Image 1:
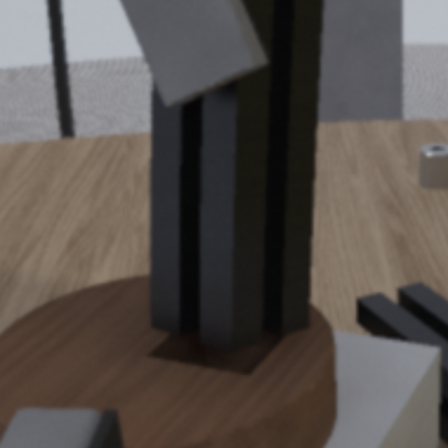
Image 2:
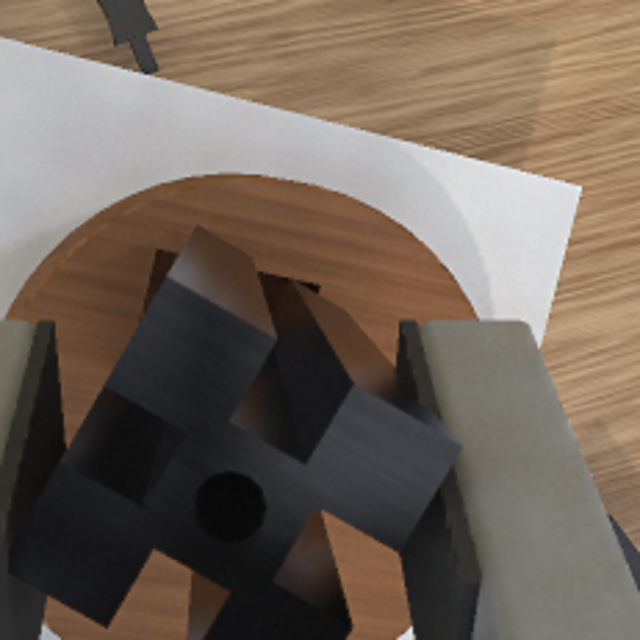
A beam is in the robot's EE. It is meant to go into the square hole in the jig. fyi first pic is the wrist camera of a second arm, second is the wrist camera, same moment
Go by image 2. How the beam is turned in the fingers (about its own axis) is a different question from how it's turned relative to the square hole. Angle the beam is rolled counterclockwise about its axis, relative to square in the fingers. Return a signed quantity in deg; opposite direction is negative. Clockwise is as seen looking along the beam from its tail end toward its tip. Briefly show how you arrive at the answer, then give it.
Across its tip, its midline runs from (154, 298) to (302, 383)
Square in the fingers, that would run from (142, 341) to (314, 341)
So it's rolled about 30° clockwise
Answer: -30
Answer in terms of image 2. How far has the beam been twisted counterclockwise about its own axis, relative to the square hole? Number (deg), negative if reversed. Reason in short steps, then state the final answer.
Across its tip, its midline runs from (154, 298) to (302, 383)
Matched to the square hole, that would run from (145, 321) to (311, 361)
So it's rolled about 17° clockwise
Answer: -17
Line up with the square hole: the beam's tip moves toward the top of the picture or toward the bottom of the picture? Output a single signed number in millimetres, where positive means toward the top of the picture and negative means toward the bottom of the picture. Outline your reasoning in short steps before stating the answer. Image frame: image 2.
Tip at (228, 341), square hole at (220, 350)
Gap along the axis ≈ 3.9 mm
Pushed straight in, it lands at (224, 337)
Its miss has a component of 12.7 px toward the top of the picture
Scale that way ≈ 5.52 px/mm
Offset = 12.7 / 5.52 = 2.3 mm
Answer: -2.3
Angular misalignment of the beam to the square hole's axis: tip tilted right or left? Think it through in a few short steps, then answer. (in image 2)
Tip at (228, 341)
50 mm back along its center line: (228, 397)
If it were straight, that would be at (301, 410)
The difference has a component of 71.3 px left
At about 7.4 px/mm, that's 71.3 / 7.4 = 9.6 mm
Its tail end leans asin(9.6 / 50) = 11° that way, so its tip points right
Answer: right
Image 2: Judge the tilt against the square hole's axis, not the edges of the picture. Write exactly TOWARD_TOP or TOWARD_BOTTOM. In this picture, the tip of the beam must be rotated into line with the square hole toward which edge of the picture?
TOWARD_TOP
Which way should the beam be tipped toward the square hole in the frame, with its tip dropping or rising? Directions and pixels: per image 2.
rising
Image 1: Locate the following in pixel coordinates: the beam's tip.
(230, 327)
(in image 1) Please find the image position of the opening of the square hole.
(223, 338)
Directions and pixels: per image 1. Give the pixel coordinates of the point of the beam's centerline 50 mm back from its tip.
(233, 138)
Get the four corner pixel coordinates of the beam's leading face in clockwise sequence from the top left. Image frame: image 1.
(150, 327), (229, 305), (309, 327), (231, 352)
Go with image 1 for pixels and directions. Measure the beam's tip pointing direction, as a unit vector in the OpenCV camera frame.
[-0.06, 0.95, 0.32]
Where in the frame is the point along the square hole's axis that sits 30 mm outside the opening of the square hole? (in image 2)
(256, 387)
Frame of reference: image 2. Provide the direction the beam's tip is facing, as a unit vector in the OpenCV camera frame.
[0.00, -0.08, 1.00]
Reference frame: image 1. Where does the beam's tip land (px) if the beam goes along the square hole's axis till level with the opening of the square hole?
(231, 340)
